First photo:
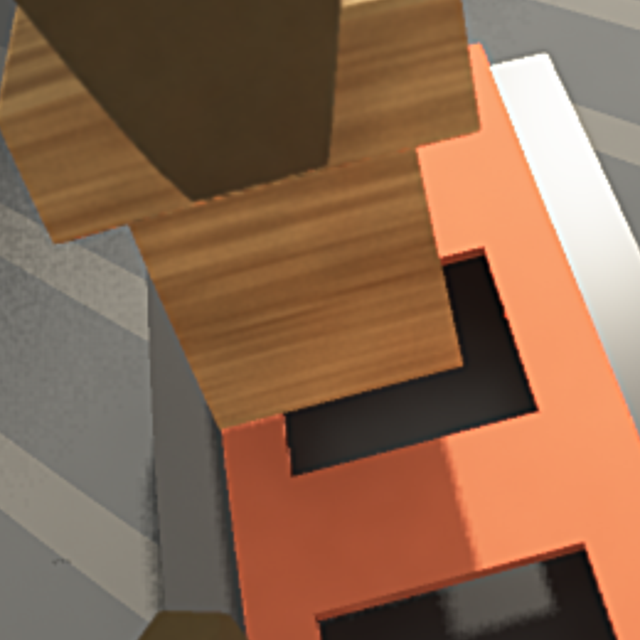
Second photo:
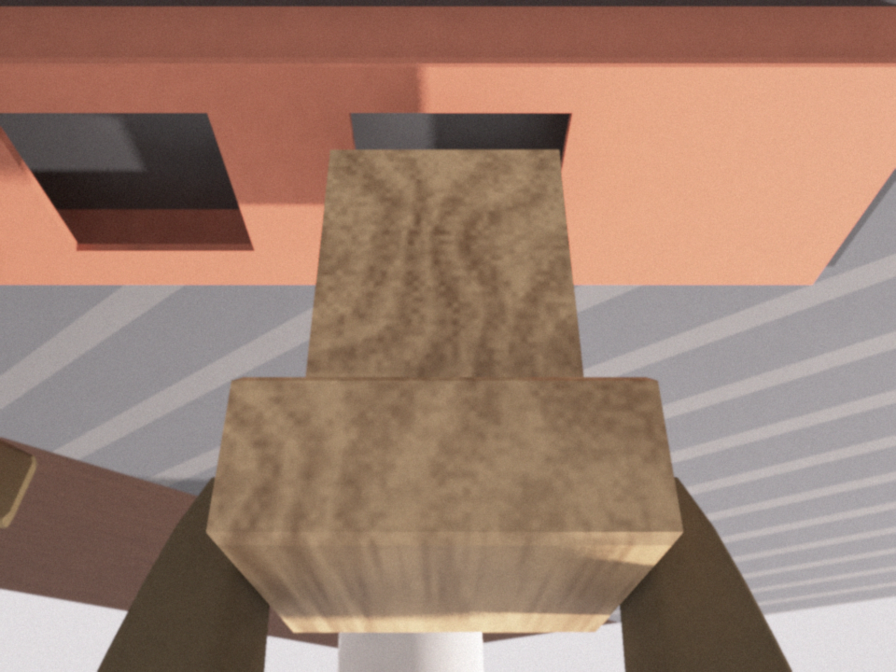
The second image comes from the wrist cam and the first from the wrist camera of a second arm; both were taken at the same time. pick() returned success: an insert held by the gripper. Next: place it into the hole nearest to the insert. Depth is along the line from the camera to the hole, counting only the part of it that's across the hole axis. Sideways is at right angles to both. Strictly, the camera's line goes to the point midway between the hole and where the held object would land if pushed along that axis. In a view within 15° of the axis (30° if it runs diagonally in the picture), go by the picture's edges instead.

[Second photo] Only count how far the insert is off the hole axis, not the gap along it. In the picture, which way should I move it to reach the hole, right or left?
right
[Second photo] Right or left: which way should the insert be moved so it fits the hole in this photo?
right
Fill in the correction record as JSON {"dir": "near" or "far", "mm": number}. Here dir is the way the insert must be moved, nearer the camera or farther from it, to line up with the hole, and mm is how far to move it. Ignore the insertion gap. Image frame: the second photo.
{"dir": "far", "mm": 7.7}
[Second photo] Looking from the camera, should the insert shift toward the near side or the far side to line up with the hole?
Far side
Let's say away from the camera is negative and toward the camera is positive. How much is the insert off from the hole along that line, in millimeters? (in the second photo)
+7.7 mm
